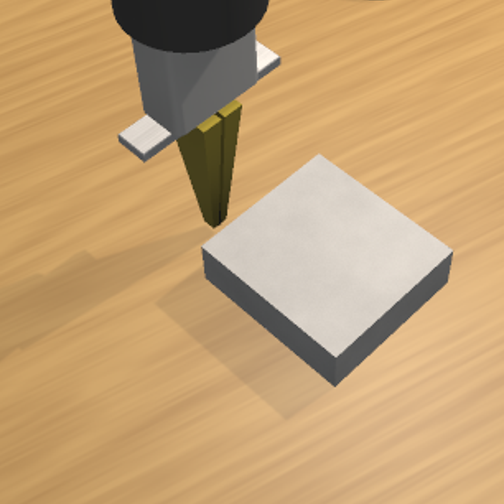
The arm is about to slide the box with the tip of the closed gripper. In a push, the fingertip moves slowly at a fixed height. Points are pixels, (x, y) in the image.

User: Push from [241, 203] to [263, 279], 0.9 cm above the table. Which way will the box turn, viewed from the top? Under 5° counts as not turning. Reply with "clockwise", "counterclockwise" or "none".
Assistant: counterclockwise
